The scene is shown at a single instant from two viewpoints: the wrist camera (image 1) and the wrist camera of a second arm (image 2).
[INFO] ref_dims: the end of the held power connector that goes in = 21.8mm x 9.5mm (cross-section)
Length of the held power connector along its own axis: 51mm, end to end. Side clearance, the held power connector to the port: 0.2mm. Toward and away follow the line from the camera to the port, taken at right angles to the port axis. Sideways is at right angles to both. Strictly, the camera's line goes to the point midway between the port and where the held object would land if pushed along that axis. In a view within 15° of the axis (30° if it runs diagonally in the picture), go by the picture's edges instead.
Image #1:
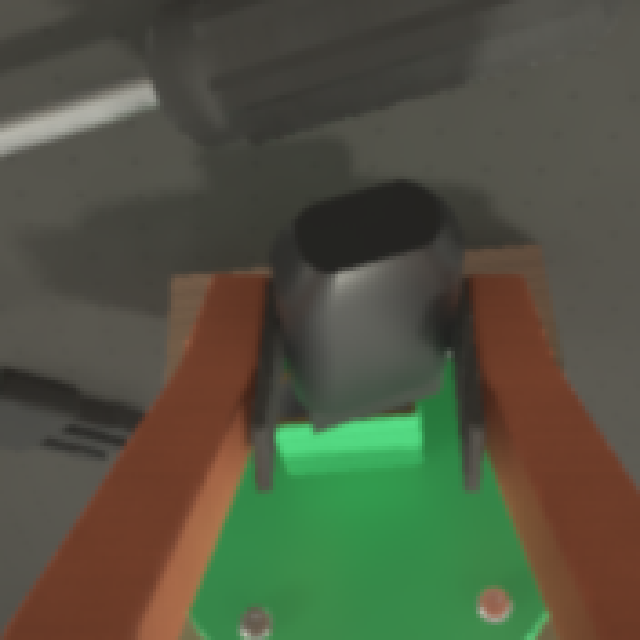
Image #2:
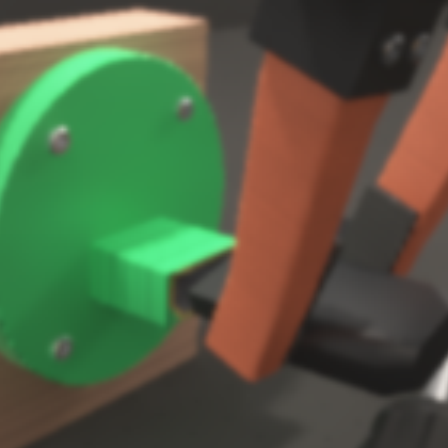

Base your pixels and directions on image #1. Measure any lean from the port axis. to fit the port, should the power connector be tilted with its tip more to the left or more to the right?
right
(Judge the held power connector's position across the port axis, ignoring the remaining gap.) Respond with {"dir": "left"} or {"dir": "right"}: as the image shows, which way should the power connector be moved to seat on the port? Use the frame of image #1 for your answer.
{"dir": "left"}
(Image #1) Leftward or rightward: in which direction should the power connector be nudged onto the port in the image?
Leftward
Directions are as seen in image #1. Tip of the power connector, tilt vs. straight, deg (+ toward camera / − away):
-2°
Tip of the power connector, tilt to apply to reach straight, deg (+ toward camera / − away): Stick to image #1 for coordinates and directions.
2°
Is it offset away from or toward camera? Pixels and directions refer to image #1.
Toward
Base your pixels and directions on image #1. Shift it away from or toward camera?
Away
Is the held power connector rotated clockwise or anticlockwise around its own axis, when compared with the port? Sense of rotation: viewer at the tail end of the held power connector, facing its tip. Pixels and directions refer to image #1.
Anticlockwise
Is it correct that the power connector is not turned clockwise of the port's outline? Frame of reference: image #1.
Yes
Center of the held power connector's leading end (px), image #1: [368, 387]
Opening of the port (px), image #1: [343, 387]
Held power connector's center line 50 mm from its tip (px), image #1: [368, 229]
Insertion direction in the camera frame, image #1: [0.07, 0.58, 0.81]
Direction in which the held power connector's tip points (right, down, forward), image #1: [0.00, 0.57, 0.82]
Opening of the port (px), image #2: [205, 283]
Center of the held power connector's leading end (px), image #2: [224, 281]
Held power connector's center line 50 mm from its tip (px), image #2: [434, 347]
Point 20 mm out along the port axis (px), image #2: [281, 308]
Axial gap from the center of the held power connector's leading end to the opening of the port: 8.4 mm
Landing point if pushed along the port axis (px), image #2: [192, 271]
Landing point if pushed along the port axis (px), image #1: [371, 408]
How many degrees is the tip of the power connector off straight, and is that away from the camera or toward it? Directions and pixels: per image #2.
4°, away from the camera
